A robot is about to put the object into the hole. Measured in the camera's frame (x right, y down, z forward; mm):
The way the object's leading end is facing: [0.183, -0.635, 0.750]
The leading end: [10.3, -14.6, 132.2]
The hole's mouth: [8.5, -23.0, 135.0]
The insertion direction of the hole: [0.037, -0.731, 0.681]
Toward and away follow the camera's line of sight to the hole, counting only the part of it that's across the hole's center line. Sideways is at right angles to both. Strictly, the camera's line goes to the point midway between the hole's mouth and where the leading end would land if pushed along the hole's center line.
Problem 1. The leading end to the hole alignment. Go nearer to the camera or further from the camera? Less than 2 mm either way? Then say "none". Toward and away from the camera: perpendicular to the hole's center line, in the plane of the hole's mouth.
Nearer

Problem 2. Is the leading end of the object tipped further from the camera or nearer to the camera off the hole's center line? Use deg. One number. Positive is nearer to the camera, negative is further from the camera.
-7

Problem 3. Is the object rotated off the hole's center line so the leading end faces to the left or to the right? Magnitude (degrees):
8° right

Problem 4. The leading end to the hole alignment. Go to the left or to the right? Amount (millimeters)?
1.9 mm left
